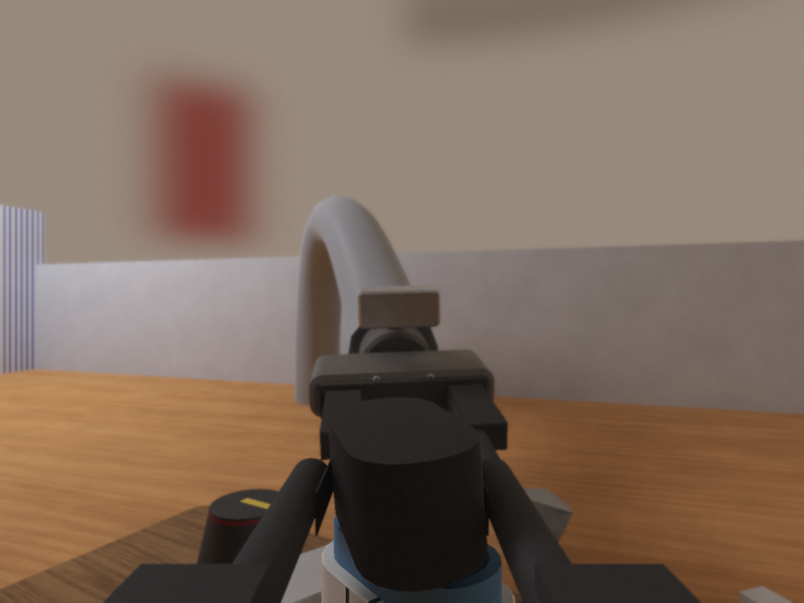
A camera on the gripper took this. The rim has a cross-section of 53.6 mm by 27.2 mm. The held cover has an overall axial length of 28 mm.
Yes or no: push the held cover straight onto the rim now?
No. Tilt the held cover's rear end 4° to the right and 3° away from the viewer, pivoting on its leading end. Roll it 20° anticlockwise, as seen from its rear end. Shift the held cover 2 mm to the right and 2 mm toward the viewer. Then push it straight on.

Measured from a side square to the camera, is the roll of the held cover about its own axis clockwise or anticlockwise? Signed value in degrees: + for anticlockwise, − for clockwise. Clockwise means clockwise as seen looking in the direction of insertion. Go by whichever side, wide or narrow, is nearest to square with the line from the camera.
15

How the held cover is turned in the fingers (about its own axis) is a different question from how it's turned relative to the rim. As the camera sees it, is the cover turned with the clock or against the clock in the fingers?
against

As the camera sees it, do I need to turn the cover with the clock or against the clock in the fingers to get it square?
with

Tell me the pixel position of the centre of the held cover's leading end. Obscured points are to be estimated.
(403, 525)

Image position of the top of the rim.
(410, 536)

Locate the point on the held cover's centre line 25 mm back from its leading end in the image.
(396, 435)

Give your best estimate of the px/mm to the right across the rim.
3.7

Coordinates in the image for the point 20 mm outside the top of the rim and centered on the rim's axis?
(410, 462)

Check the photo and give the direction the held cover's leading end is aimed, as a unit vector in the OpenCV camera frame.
[0.08, 1.00, 0.05]

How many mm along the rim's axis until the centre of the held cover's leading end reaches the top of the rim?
2 mm

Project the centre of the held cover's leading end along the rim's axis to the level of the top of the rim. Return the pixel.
(403, 532)

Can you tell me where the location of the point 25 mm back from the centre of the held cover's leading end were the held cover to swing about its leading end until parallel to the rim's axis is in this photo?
(403, 433)
